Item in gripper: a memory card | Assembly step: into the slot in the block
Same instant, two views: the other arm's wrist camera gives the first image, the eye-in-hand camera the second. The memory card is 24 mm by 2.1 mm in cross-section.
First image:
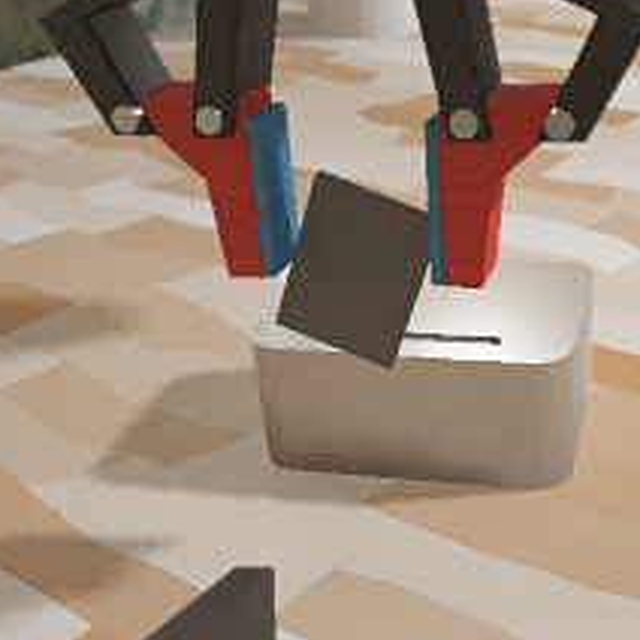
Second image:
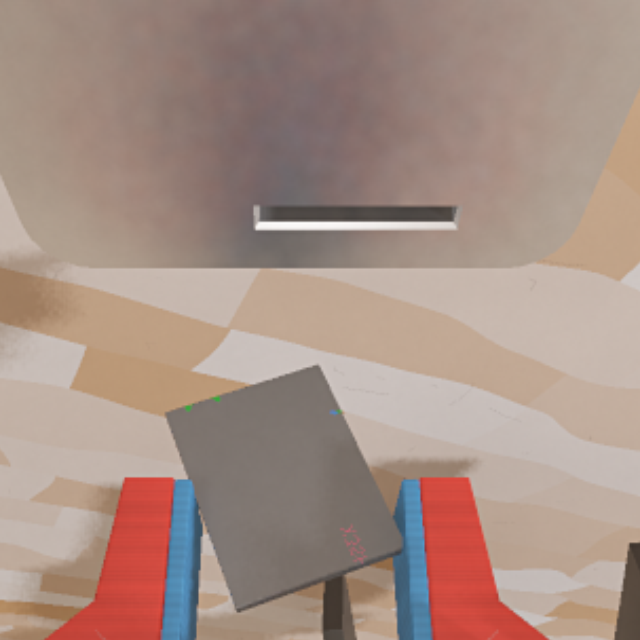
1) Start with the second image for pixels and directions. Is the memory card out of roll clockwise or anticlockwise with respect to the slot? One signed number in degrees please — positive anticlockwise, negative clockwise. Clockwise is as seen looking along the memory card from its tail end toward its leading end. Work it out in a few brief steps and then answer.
Across its leading end, its midline runs from [165, 415] to [318, 367]
Matched to the slot, that would run from [165, 415] to [318, 367]
So it's rolled about 0°
=> 0
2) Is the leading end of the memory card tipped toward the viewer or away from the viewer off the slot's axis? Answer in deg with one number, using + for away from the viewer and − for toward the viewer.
1
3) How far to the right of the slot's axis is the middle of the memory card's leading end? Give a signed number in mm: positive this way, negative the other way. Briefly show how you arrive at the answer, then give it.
Leading end at [243, 391], slot at [357, 217]
Gap along the axis ≈ 9.4 mm
Pushed straight in, it lands at [244, 339]
Its miss has a component of 110.9 px to the left
Scale that way ≈ 7.21 px/mm
Offset = 110.9 / 7.21 = 15.4 mm
=> -15.4
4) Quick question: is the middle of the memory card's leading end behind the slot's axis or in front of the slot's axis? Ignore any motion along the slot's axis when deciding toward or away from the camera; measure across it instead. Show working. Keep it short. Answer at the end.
The second image: leading end at [243, 391], slot at [357, 217]
The first image: leading end at [334, 345], slot at [442, 338]
Let g be the gap along the axis, d the offset away from the second image's camera, and s the offset to the right in the second image
s ≈ -15.4 mm
In the second image it looks 22.5 mm out along the axis: 0.7 g + 0.71 d + 0.08 s = 22.5
In the first image it looks -0.2 mm out along the axis: 0.9 g - 0.43 d - 0.11 s = -0.2
Solving: g = 9.4 mm, d = 24.1 mm
=> Behind
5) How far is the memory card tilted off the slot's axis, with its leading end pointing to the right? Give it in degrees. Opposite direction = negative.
-21
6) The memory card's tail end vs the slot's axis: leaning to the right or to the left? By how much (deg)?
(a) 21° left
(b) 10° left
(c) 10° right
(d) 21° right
d
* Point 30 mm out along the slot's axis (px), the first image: [435, 201]
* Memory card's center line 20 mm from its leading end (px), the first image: [362, 254]
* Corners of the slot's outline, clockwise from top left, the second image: [258, 209], [457, 209], [453, 225], [259, 225]
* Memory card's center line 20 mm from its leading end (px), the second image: [290, 504]
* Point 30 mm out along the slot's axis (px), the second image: [366, 426]
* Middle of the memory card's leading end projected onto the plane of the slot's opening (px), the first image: [339, 388]
